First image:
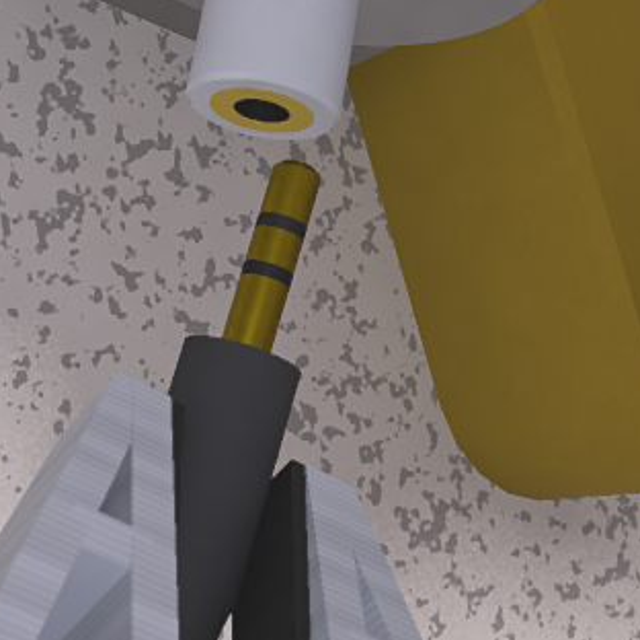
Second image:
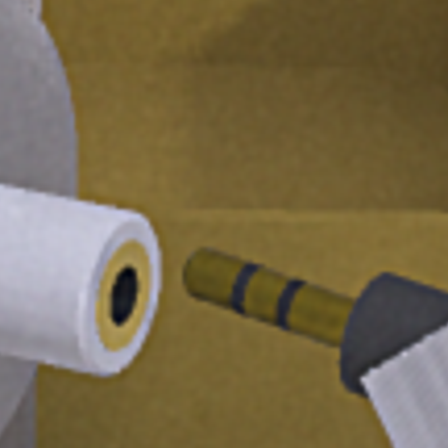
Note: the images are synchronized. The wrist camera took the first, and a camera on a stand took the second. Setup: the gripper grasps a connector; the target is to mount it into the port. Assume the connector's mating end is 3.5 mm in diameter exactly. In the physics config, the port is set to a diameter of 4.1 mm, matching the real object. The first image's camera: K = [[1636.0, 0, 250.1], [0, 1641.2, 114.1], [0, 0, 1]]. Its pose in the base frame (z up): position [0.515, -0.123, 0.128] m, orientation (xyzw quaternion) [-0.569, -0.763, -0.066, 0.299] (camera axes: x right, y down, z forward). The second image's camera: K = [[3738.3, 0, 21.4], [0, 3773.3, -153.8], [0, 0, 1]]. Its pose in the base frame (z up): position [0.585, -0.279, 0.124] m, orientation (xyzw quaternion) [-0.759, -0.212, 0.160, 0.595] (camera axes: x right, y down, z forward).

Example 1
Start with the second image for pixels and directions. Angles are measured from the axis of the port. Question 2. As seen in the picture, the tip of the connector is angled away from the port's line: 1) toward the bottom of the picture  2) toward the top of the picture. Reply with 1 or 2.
2

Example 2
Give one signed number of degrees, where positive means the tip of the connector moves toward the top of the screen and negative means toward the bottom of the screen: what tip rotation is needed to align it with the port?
-6

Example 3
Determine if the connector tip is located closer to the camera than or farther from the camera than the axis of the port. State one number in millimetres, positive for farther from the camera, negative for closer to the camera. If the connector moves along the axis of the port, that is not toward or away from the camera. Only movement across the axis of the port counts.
+1.9

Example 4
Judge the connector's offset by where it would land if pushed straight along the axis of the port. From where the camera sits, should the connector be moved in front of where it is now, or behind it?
in front

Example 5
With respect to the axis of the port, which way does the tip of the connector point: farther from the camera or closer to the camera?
Farther

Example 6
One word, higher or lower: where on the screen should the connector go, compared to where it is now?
lower

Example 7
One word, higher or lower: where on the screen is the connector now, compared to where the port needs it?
higher
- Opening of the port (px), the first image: (261, 110)
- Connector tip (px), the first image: (299, 166)
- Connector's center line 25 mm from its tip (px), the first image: (194, 517)
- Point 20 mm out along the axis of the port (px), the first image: (210, 384)
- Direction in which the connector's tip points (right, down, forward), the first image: [0.28, -0.90, 0.34]
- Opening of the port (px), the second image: (123, 295)
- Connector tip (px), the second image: (192, 269)
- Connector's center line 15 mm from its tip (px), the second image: (384, 337)
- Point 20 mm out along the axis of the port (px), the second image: (392, 354)
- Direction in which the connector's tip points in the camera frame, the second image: [-0.81, -0.23, 0.53]
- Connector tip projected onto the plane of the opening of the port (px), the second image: (144, 259)
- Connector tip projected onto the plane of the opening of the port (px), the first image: (307, 118)
